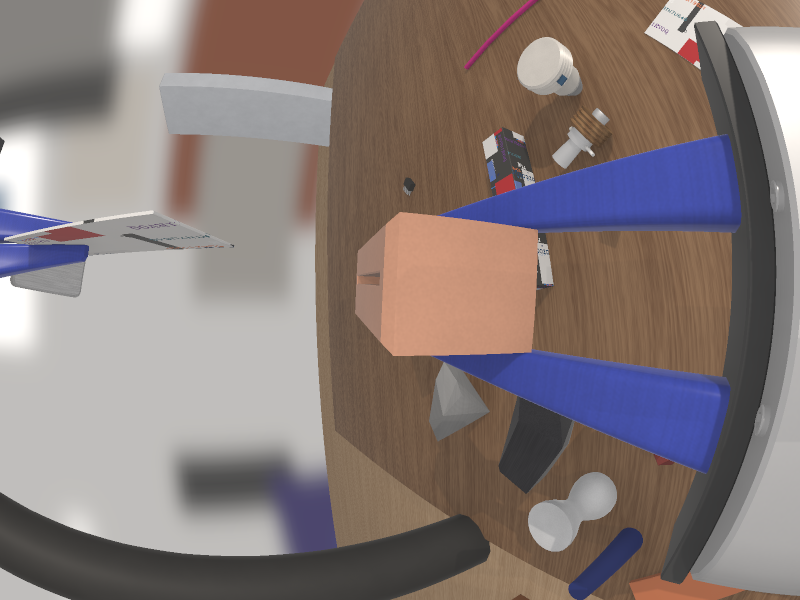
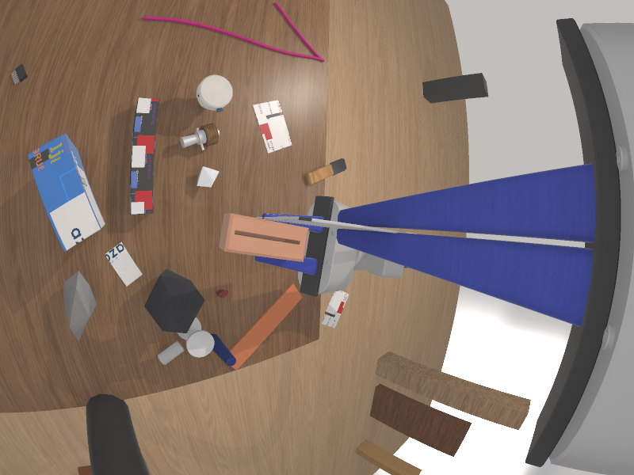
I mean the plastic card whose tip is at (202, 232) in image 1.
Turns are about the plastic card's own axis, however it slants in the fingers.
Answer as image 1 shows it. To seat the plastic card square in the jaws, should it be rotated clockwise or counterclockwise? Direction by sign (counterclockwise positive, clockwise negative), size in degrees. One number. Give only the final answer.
-4

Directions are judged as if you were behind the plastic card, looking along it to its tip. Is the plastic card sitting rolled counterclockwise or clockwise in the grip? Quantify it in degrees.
Clockwise, 4 degrees

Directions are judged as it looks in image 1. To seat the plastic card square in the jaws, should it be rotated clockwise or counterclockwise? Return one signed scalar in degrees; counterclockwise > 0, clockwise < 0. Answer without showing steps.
-4

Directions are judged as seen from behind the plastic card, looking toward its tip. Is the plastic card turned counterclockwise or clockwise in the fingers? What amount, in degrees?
Clockwise, 4 degrees
